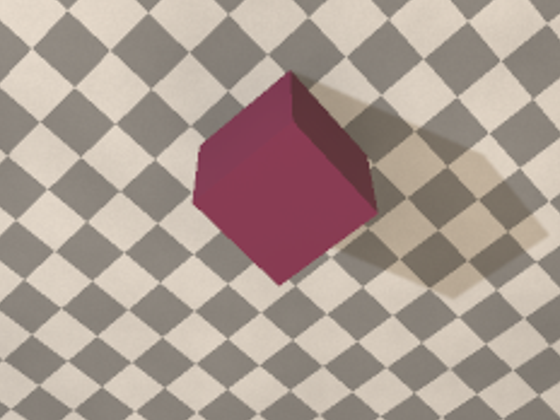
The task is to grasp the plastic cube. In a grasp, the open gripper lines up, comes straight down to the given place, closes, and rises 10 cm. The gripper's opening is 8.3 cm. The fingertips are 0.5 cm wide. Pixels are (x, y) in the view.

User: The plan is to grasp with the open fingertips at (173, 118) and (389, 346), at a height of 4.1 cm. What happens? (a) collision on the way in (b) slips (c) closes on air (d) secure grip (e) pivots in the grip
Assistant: c
